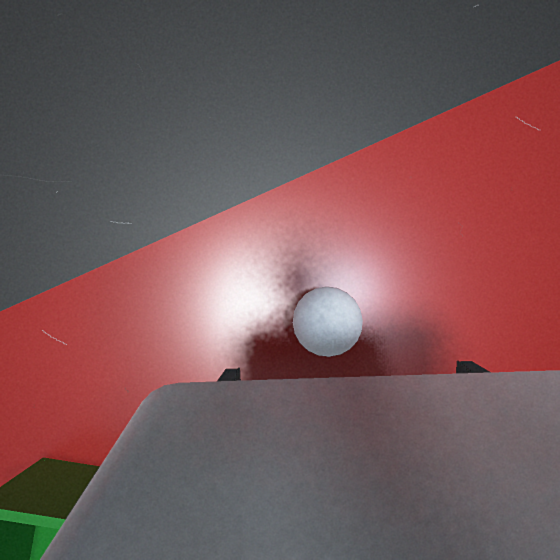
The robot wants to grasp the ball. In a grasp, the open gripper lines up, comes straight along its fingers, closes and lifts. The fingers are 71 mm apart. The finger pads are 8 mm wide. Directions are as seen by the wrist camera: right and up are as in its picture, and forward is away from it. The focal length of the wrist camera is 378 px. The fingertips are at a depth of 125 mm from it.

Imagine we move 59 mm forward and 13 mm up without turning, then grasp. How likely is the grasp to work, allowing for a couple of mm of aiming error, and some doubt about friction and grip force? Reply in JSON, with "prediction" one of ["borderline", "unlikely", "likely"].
{"prediction": "likely"}

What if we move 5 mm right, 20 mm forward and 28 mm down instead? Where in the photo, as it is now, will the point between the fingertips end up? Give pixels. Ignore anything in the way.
(351, 436)

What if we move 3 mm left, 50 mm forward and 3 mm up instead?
(322, 340)
